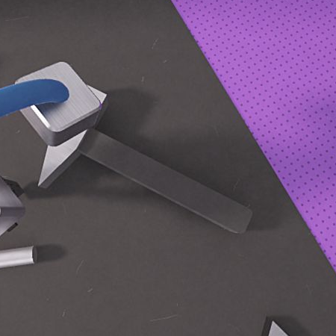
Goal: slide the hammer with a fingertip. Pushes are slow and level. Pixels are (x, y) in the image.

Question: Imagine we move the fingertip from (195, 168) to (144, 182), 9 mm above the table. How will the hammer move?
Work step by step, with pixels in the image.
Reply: In the image, it goes mostly left.
The center of mass is at (83, 135).
The push's line passes below the center of mass.
Pushing left, below the center of mass, turns it clockwise.
Answer: It slides, and turns clockwise by about 20° (seen from above).
